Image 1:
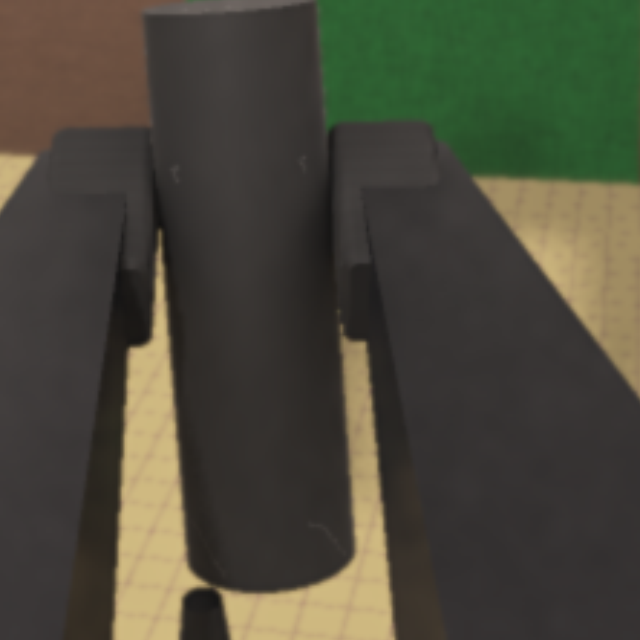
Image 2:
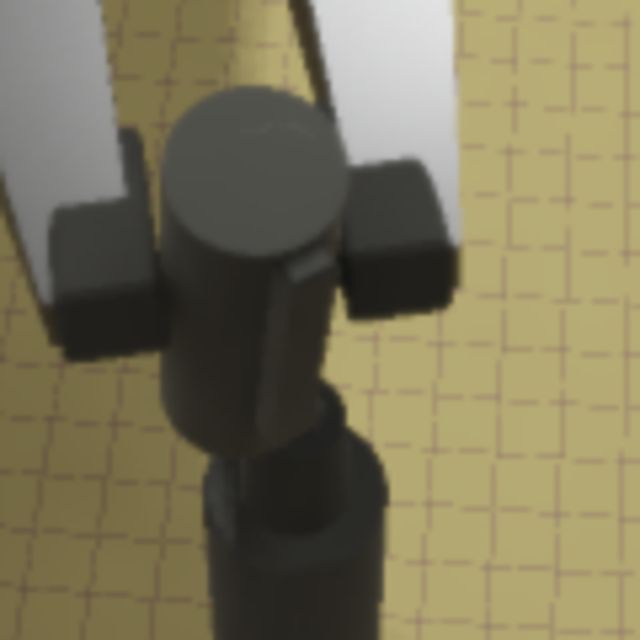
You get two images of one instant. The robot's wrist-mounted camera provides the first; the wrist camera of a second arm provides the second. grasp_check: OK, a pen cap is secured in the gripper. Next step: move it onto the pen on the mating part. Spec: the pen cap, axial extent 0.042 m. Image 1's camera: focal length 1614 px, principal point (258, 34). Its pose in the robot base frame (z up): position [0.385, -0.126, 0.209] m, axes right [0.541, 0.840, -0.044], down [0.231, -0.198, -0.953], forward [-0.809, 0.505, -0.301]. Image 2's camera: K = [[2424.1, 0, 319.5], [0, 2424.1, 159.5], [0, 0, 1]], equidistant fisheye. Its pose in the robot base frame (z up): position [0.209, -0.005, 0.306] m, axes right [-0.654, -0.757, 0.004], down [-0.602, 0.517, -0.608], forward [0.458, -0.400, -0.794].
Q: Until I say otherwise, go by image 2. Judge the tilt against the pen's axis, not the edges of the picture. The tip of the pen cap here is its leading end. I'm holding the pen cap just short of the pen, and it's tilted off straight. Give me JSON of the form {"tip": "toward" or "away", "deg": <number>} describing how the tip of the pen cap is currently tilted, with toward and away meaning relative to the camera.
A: {"tip": "away", "deg": 11}

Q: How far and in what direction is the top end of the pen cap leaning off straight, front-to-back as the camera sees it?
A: 11° toward the camera

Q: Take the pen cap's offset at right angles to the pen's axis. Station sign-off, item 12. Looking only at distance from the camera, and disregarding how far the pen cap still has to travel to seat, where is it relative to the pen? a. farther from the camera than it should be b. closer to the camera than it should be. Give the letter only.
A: b

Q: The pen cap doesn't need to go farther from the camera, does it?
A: Yes, it does.

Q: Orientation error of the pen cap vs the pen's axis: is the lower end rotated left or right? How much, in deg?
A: left, 3°

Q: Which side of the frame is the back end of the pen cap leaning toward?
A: Right

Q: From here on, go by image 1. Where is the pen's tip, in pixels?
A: (202, 599)

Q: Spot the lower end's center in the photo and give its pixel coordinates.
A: (271, 557)

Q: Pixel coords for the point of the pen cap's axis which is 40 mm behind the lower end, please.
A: (231, 31)

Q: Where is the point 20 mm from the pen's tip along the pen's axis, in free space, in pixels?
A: (186, 358)

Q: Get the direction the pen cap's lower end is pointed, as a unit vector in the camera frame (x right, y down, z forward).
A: [0.07, 0.99, 0.10]

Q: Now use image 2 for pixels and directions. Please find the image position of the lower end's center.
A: (236, 388)

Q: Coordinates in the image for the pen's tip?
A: (293, 361)

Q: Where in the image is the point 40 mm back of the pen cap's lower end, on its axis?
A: (254, 181)

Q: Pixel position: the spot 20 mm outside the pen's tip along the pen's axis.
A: (292, 223)

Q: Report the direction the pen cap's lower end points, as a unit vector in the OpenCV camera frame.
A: [-0.06, 0.44, 0.90]

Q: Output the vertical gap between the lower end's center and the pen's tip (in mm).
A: 1.4 mm

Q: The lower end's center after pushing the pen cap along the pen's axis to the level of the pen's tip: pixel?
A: (236, 396)

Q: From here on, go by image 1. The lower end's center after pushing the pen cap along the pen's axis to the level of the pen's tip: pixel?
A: (272, 573)
